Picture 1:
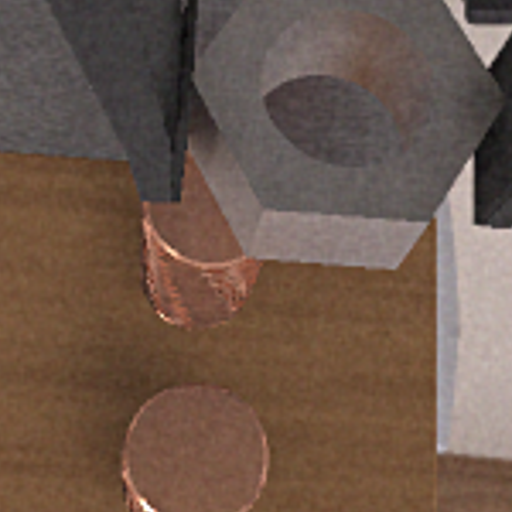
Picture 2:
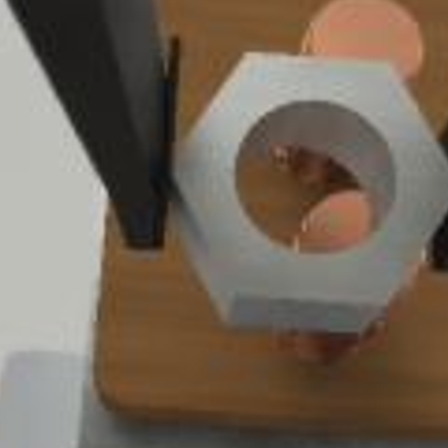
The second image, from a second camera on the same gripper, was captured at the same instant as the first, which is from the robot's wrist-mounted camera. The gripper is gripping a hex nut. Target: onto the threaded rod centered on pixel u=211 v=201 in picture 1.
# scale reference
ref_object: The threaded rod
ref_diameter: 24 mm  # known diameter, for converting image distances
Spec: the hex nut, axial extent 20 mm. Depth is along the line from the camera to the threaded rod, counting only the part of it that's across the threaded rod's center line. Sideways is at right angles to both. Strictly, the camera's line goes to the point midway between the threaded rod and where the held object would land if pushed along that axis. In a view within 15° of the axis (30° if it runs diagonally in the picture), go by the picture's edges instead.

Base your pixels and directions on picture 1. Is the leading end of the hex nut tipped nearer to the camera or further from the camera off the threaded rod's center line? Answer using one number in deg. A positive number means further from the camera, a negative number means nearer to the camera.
-3
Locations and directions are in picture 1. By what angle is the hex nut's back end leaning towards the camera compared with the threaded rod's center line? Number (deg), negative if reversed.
-3
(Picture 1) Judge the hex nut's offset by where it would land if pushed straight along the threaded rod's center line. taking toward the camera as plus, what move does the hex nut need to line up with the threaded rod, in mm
+7 mm
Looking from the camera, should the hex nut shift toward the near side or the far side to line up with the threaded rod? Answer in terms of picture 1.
Near side
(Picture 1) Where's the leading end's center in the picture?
(323, 145)
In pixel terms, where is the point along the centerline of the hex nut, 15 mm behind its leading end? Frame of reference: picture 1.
(341, 103)
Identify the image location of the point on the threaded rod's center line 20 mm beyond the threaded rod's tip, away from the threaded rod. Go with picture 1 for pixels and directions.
(220, 160)
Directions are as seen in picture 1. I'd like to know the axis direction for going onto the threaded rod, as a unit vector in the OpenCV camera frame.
[-0.04, 0.31, 0.95]
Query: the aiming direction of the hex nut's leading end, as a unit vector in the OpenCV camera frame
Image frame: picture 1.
[-0.06, 0.36, 0.93]
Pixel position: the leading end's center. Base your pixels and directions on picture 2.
(296, 216)
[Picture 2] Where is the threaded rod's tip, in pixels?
(364, 246)
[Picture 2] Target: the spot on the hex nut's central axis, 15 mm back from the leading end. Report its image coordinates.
(310, 187)
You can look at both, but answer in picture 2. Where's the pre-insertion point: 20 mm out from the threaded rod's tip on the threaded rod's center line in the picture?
(388, 208)
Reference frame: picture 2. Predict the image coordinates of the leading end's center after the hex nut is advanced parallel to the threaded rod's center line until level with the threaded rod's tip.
(279, 255)
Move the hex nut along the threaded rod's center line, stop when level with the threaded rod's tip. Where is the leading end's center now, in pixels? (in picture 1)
(305, 190)
